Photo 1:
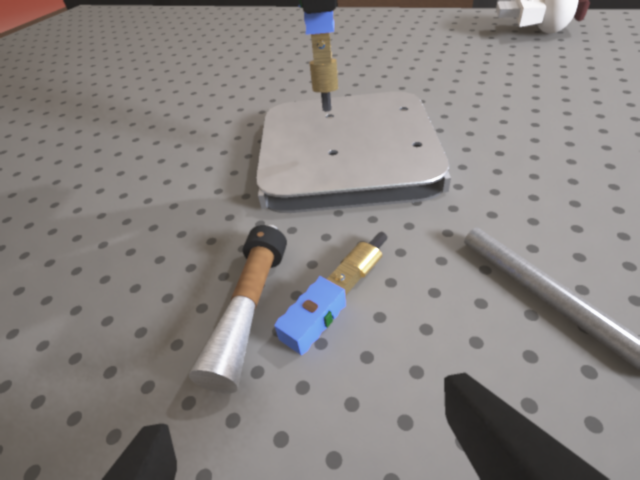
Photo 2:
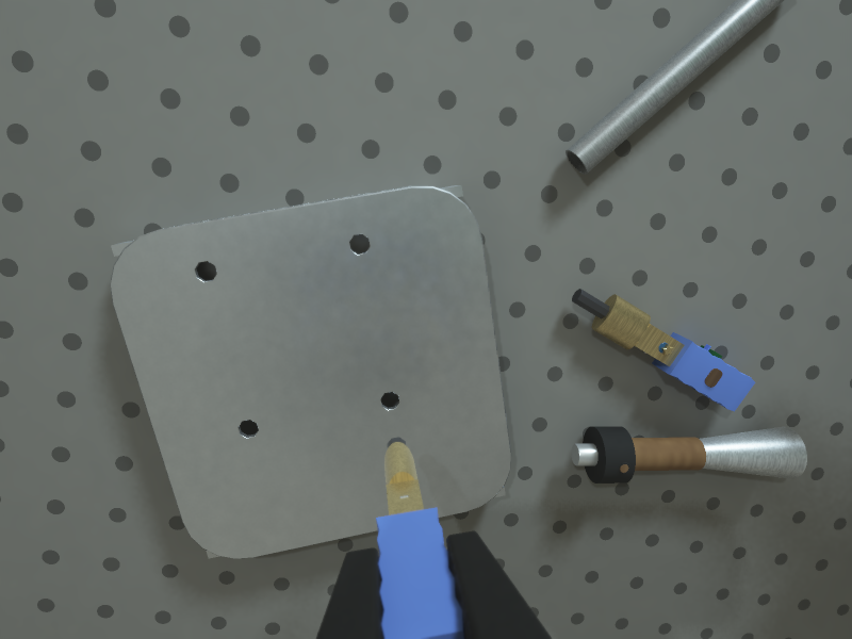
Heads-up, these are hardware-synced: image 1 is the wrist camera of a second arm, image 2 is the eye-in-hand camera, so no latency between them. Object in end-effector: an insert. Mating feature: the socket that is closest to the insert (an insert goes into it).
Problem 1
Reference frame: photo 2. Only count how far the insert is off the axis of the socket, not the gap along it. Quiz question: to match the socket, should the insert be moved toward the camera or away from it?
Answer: Toward it
